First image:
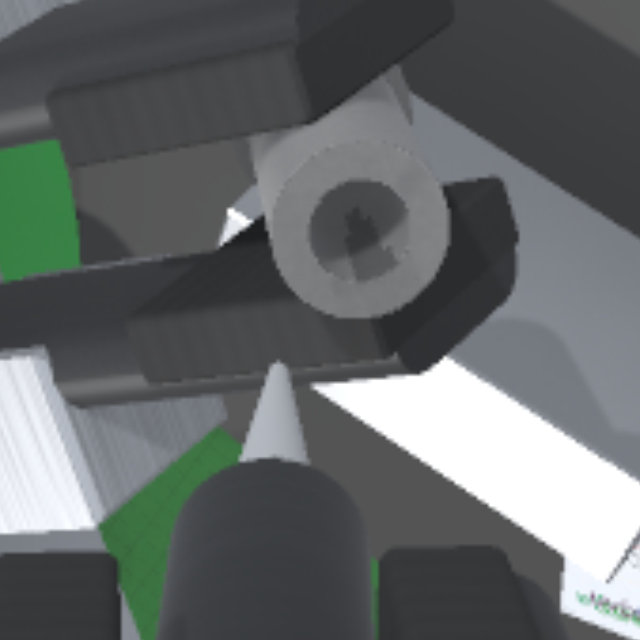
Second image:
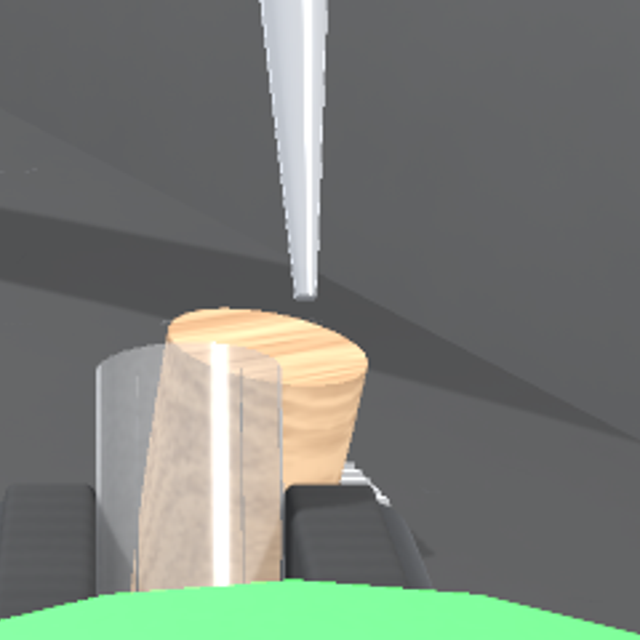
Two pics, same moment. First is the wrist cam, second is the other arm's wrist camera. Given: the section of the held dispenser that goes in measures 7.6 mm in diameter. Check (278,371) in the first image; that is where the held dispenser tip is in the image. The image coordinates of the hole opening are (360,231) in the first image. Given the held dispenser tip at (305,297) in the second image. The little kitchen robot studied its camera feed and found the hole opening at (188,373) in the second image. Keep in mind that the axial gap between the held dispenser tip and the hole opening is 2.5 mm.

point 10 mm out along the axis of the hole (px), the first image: (371,263)
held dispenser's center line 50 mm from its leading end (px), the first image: (267,602)
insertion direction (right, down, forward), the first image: [-0.01, -0.44, 0.90]
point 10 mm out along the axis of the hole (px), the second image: (187,252)
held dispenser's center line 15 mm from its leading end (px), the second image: (297,99)
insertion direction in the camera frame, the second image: [0.00, 0.98, -0.18]
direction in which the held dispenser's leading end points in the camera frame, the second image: [0.03, 0.99, -0.11]
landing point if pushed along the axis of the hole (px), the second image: (306,330)
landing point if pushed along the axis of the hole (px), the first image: (276,362)

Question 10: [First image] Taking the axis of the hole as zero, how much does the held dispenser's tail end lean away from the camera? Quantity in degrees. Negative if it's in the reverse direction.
-1

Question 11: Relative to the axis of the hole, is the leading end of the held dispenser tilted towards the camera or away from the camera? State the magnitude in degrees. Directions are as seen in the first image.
away, 1 degree

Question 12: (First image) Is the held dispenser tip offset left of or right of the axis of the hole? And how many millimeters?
left, 9.2 mm

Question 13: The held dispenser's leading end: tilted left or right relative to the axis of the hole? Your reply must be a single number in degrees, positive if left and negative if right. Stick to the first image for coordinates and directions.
-4

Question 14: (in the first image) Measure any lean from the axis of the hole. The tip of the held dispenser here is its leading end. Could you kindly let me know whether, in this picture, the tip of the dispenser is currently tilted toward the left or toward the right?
The tip is tilted toward the right.

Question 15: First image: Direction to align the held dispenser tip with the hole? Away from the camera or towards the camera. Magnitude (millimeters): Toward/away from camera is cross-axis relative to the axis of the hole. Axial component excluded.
towards, 8.6 mm

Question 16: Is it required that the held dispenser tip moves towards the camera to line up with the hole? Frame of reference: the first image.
yes

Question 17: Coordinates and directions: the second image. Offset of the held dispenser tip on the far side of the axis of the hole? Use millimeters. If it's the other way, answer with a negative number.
-9.0

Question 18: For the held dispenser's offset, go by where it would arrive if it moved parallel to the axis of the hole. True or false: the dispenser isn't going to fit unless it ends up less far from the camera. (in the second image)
False

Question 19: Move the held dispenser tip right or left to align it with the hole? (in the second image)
left

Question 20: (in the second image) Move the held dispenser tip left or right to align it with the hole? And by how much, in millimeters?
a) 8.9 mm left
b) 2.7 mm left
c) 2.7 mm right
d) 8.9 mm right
a
